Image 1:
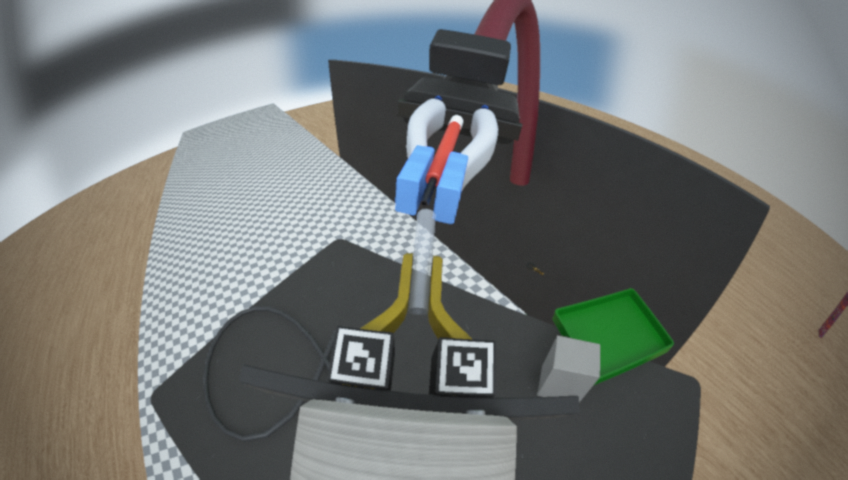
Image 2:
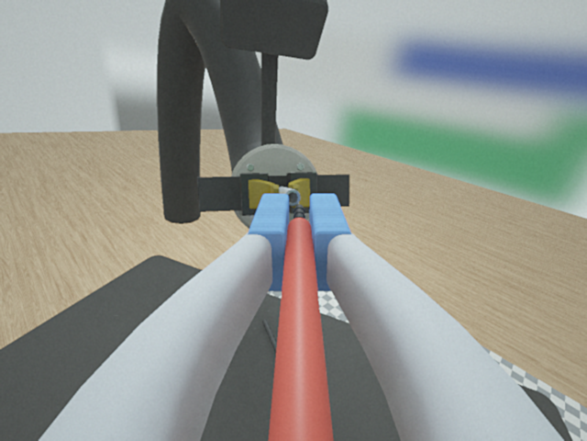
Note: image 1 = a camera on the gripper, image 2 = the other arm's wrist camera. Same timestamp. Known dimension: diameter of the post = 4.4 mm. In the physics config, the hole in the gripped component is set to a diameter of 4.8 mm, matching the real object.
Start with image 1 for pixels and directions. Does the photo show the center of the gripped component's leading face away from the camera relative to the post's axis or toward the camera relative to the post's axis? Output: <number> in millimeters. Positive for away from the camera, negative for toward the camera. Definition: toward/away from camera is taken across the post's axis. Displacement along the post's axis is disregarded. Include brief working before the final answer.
Image 1: leading end at (426, 214), post at (424, 203)
Image 2: leading end at (292, 197), post at (299, 208)
Let g be the gap along the axis, d the offset away from image 1's camera, and s the offset to the right in image 1
s ≈ 2.5 mm
In image 1 it looks 3.6 mm out along the axis: 0.6 g + 0.8 d - 0.01 s = 3.6
In image 2 it looks 4.5 mm out along the axis: 0.34 g - 0.93 d - 0.16 s = 4.5
Solving: g = 8.8 mm, d = -2.1 mm
Answer: -2.1
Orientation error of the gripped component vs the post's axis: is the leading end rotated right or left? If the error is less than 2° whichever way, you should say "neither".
Left
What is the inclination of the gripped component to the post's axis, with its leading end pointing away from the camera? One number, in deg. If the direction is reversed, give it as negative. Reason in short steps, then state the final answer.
If it were straight, the gripped component would be seen about 39° from end-on
It's seen about 52° from end-on
Its tail end leans 52 - 39 = 13° away from the camera, so its leading end points toward the camera
Answer: -13
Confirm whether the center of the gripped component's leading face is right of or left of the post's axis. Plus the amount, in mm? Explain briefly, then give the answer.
Leading end at (426, 214), post at (424, 203)
Gap along the axis ≈ 8.7 mm
Pushed straight on, it lands at (431, 202)
Its miss has a component of 6.0 px right
Scale that way ≈ 2.36 px/mm
Offset = 6.0 / 2.36 = 2.5 mm
Answer: Right, 2.5 mm
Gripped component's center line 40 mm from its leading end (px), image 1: (418, 307)
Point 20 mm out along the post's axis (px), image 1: (412, 233)
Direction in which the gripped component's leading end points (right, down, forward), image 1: [0.08, -0.83, 0.55]
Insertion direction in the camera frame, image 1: [0.22, -0.65, 0.73]
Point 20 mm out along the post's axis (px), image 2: (299, 193)
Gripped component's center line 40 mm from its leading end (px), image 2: (282, 193)
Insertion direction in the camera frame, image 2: [0.00, 0.40, -0.92]
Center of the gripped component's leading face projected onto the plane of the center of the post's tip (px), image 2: (292, 204)
